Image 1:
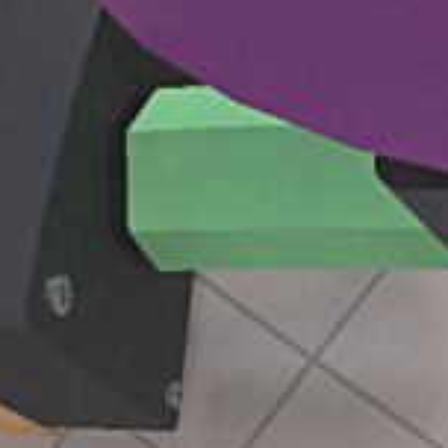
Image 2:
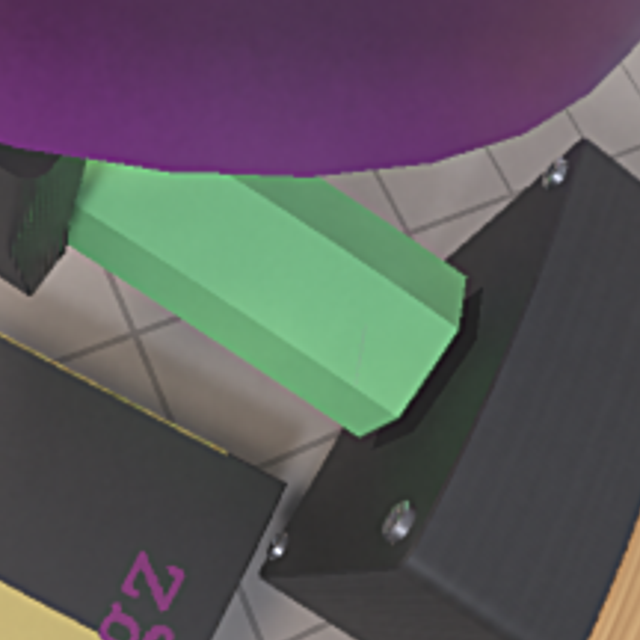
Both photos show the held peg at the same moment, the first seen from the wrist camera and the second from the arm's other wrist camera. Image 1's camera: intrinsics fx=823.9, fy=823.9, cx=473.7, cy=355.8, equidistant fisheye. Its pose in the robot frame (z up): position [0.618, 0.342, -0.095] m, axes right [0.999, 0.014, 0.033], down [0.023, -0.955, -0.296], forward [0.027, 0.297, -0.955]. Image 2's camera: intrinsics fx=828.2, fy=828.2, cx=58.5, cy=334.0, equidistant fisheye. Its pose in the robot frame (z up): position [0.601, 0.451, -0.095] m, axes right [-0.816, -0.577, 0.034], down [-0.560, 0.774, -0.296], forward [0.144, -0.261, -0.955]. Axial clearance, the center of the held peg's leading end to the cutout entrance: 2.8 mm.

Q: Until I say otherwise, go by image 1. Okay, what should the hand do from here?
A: It's lined up and straight, so push it straight in.
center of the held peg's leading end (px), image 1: (157,180)
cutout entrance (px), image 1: (140,181)
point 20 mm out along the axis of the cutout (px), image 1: (271,176)
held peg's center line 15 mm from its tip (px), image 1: (256,176)
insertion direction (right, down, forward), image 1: [-1.00, -0.01, -0.03]
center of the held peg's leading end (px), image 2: (413,358)
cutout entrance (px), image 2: (428,369)
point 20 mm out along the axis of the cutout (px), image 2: (310,288)
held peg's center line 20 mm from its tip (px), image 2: (293,276)
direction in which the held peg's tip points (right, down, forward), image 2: [0.82, 0.55, -0.14]
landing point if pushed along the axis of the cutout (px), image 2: (428,369)
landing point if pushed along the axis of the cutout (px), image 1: (139,180)
